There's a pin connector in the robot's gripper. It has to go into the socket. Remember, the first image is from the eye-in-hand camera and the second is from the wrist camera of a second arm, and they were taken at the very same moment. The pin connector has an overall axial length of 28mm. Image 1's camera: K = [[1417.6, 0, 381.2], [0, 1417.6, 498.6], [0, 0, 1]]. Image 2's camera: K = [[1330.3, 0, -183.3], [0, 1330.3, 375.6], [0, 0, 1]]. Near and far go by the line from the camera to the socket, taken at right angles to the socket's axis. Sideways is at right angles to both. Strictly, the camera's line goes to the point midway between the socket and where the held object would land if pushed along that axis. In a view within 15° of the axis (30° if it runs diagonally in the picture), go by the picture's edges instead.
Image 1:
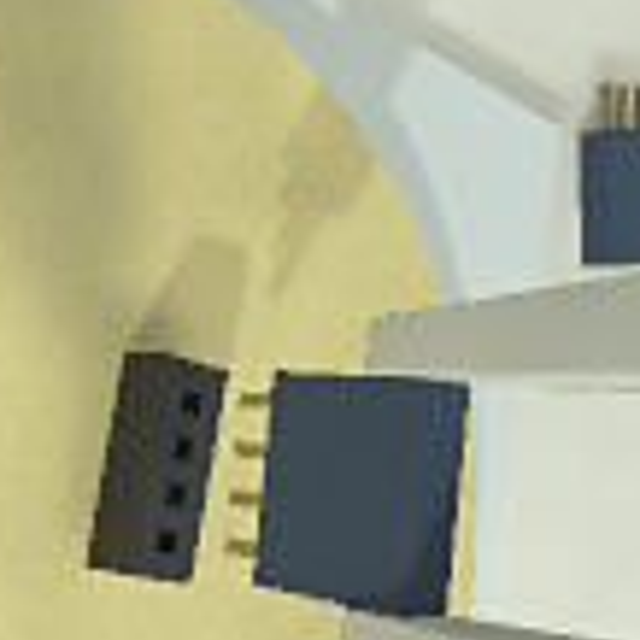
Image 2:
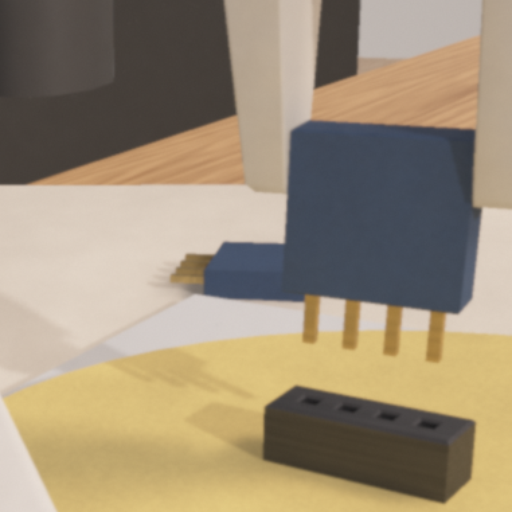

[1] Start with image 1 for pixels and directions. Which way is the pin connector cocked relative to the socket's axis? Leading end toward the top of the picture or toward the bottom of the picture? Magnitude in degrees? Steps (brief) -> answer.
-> Leading end at x=237, y=473
20 mm back along its center line: x=372, y=491
If it were straight, that would be at x=373, y=486
The difference has a component of 5.8 px toward the bottom of the picture
At about 10.62 px/mm, that's 5.8 / 10.62 = 0.5 mm
Its rear end leans asin(0.5 / 20) = 1° that way, so its leading end points toward the top of the picture
Answer: Up, 1°
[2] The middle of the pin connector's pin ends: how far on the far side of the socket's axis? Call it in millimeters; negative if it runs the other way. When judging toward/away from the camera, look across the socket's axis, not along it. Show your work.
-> Image 1: leading end at x=237, y=473, socket at x=181, y=471
Image 2: leading end at x=370, y=350, socket at x=366, y=411
Let g be the gap along the axis, d the offset away from image 1's camera, and s the offset downward in image 1
s ≈ -0.4 mm
In image 1 it looks 5.8 mm out along the axis: 0.61 g + 0.79 d = 5.8
In image 2 it looks 7.7 mm out along the axis: 0.92 g + 0.36 d - 0.11 s = 7.7
Solving: g = 7.8 mm, d = 1.3 mm
Answer: 1.3
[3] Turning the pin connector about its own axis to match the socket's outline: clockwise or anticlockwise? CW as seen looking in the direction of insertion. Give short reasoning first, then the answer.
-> Across its leading end, its midline runs from x=230, y=552 to x=245, y=392
Matched to the socket, that would run from x=222, y=552 to x=253, y=394
So it's rolled about 7° anticlockwise
Answer: Clockwise
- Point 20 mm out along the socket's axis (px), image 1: x=307, y=483
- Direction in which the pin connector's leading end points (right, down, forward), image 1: [-0.71, -0.10, 0.70]
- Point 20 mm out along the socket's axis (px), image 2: x=374, y=261
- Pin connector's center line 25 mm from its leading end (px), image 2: x=386, y=157
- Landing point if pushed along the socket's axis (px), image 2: x=367, y=407
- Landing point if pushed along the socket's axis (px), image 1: x=191, y=468
